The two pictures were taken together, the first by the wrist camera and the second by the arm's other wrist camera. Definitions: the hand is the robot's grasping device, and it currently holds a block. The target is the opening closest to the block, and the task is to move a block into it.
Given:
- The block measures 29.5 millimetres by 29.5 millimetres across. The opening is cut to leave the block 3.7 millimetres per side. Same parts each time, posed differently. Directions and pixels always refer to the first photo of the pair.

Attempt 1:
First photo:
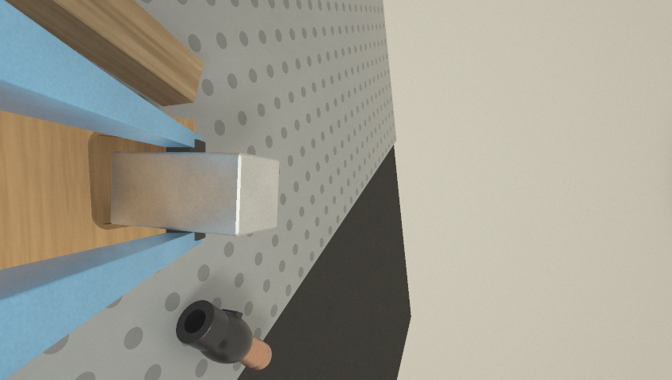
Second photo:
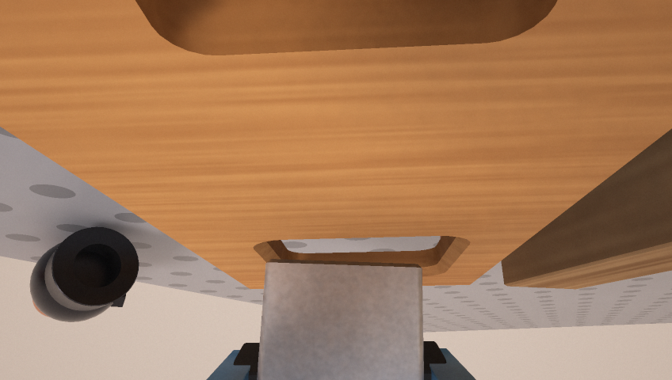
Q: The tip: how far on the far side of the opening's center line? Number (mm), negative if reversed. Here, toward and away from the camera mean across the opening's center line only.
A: 0.4
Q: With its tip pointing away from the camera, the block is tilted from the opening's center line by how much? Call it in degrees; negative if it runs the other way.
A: -4
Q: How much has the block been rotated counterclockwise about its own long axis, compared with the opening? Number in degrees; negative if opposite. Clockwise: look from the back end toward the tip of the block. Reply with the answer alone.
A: -3

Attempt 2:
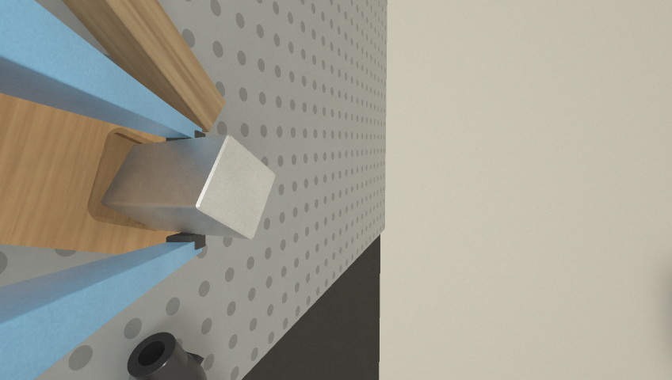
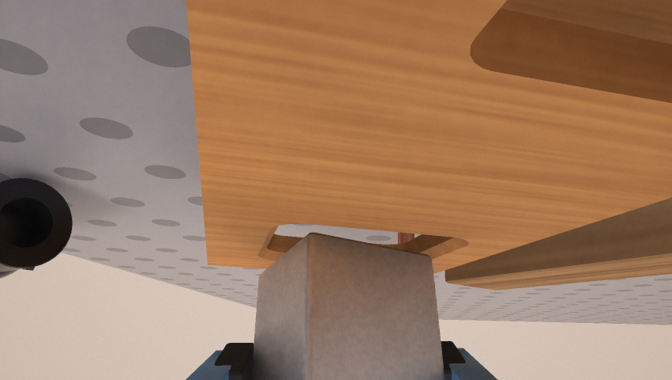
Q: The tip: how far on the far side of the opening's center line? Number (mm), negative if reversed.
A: 0.7
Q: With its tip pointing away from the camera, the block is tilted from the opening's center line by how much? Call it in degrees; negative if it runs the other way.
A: 10
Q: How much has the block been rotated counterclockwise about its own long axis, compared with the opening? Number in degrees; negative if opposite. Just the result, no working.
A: -13
